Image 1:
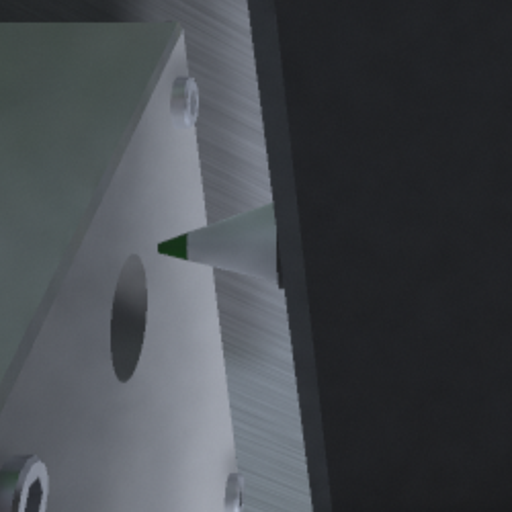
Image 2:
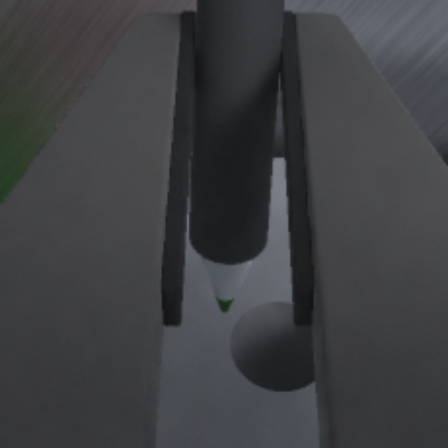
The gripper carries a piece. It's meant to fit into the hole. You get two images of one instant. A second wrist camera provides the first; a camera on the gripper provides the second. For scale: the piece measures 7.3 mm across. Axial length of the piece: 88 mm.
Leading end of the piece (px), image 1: [158, 248]
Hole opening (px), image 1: [129, 317]
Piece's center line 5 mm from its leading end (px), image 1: [226, 244]
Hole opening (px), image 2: [280, 344]
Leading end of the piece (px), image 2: [224, 309]
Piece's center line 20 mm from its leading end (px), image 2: [233, 134]
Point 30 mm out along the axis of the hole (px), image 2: [294, 91]
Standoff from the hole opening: 0.0024 m
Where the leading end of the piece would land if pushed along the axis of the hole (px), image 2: [224, 327]
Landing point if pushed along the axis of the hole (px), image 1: [125, 248]
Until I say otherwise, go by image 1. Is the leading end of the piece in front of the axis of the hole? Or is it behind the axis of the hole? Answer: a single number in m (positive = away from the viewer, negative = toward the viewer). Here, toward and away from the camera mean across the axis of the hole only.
-0.0024
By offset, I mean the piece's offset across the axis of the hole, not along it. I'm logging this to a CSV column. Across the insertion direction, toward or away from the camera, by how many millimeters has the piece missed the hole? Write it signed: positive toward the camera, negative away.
2.4
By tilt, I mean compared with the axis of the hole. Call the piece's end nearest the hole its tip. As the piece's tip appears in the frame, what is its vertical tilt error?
Tip tilted down
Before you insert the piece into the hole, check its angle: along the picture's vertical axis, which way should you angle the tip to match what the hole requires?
Up
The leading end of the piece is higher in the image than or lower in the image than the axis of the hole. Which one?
Higher
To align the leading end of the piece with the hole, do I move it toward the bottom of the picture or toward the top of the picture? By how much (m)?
0.0050 m down
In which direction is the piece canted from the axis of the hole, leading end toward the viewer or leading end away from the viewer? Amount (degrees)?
4.5 deg toward
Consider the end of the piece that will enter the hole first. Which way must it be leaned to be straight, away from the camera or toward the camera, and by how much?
Away from the camera, 4.5°
